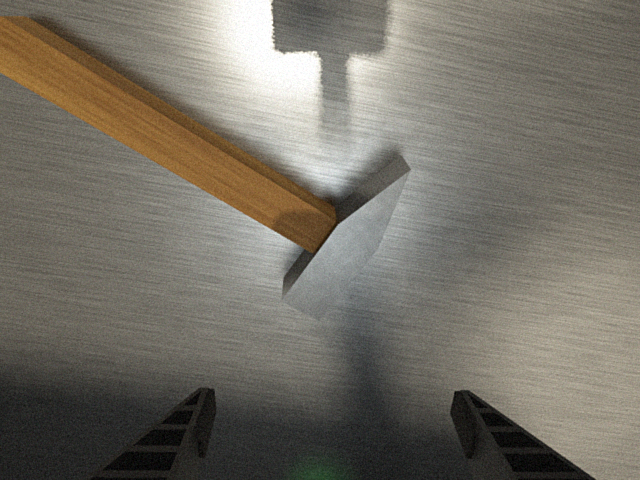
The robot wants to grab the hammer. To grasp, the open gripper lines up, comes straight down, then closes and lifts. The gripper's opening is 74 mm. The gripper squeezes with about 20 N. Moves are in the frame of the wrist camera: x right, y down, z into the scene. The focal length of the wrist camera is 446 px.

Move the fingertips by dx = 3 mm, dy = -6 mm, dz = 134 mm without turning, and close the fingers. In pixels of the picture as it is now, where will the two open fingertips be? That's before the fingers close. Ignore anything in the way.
(271, 311) and (392, 313)

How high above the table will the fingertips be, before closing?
12 mm

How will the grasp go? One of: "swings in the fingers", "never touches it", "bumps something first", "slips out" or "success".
slips out
